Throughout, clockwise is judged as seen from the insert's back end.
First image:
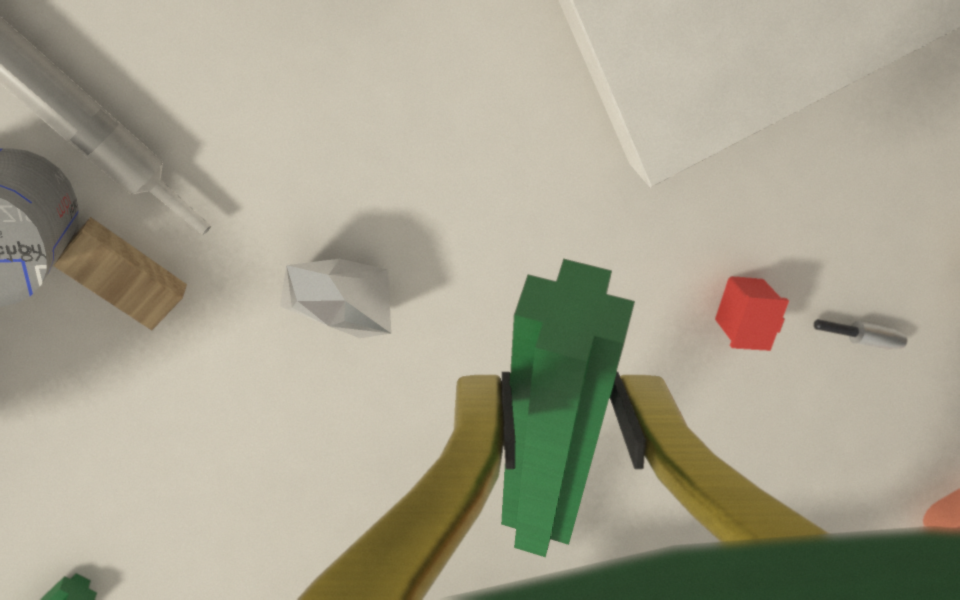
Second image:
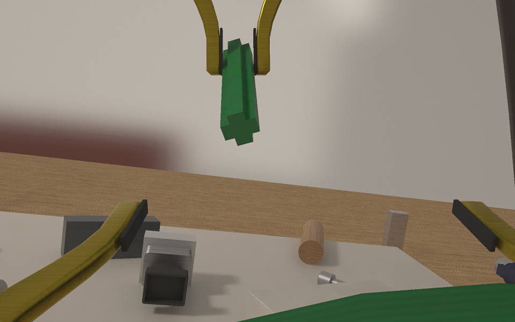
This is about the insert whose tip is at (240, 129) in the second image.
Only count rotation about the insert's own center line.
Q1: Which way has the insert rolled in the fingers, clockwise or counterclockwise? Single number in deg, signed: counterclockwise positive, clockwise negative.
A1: -17
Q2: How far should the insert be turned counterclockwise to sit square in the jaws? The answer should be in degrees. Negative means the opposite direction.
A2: 17
